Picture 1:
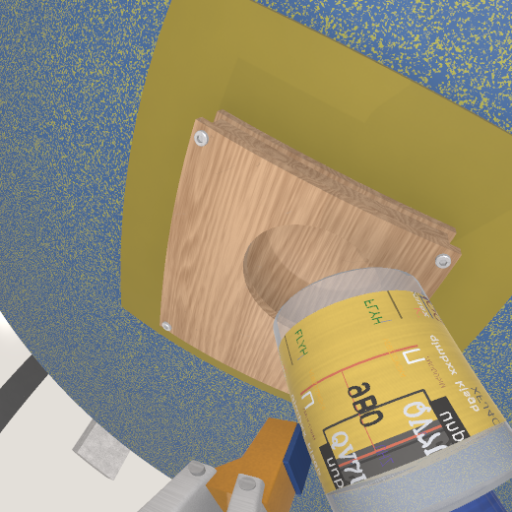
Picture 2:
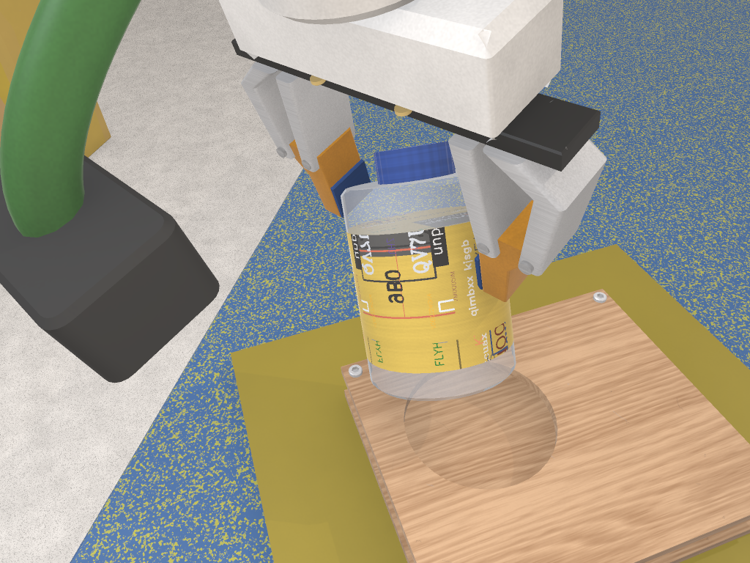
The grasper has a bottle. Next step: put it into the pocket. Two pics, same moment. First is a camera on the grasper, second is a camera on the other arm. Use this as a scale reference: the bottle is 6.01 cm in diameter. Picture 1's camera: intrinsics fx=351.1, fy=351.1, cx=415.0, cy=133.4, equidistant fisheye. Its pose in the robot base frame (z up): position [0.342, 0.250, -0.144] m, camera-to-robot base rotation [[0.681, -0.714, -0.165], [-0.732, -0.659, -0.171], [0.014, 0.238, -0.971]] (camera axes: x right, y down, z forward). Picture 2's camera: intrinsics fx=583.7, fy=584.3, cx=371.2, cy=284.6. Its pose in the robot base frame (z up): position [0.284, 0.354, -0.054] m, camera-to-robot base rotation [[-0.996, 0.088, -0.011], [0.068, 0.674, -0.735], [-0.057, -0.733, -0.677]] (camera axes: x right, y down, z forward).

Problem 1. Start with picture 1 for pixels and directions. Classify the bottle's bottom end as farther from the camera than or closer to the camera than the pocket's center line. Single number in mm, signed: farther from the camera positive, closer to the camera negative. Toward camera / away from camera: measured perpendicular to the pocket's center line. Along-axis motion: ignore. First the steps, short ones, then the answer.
Picture 1: leading end at (348, 313), pocket at (309, 287)
Picture 2: leading end at (442, 371), pocket at (479, 418)
Let g be the gap along the axis, d the offset away from picture 1's camera, and s the offset to the right in picture 1
s ≈ 18.5 mm
In picture 1 it looks 4.1 mm out along the axis: 0.67 g + 0.74 d - 0.06 s = 4.1
In picture 2 it looks -17.2 mm across the axis (right is positive): 0.76 d - 0.65 s = -17.2
Solving: g = 15.3 mm, d = -6.8 mm
=> -6.8
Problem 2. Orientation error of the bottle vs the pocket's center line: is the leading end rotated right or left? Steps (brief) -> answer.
Leading end at (348, 313)
50 mm back along its center line: (401, 429)
If it were straight, that would be at (326, 422)
The difference has a component of 79.8 px right
At about 3.3 px/mm, that's 79.8 / 3.3 = 24.2 mm
Its back end leans asin(24.2 / 50) = 29° that way, so its leading end points left
=> Left
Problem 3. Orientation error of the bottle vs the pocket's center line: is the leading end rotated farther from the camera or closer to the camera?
Closer
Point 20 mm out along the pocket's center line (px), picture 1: (297, 317)
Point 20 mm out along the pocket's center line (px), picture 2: (482, 389)
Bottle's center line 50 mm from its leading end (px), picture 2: (426, 254)
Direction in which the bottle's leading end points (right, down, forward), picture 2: [0.15, 0.96, 0.22]
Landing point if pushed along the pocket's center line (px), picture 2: (441, 393)
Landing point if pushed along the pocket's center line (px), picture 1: (354, 289)
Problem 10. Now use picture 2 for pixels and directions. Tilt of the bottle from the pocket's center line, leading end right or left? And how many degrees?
Right, 11 deg
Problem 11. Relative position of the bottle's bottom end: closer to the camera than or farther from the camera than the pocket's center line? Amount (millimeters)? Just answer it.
Farther, 10.6 mm
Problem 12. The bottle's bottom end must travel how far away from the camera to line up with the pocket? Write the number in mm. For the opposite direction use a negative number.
-10.6
